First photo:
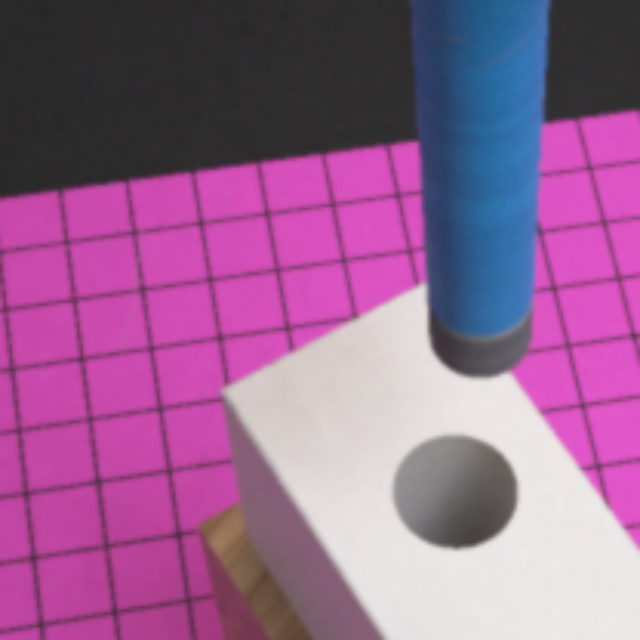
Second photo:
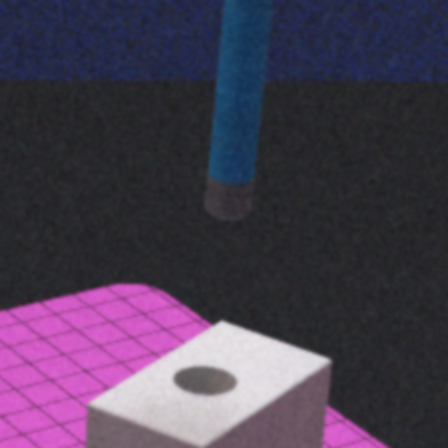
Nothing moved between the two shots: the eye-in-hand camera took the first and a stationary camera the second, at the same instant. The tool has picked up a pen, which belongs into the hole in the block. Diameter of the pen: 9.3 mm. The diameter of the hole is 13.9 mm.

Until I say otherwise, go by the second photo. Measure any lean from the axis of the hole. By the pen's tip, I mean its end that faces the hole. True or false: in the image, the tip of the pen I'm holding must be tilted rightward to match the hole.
True
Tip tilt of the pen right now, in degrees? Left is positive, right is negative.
+2°
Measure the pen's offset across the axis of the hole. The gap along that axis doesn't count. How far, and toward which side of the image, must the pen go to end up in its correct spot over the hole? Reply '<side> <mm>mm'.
left 2.1mm
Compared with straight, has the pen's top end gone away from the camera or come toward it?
Toward
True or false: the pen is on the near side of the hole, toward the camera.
False
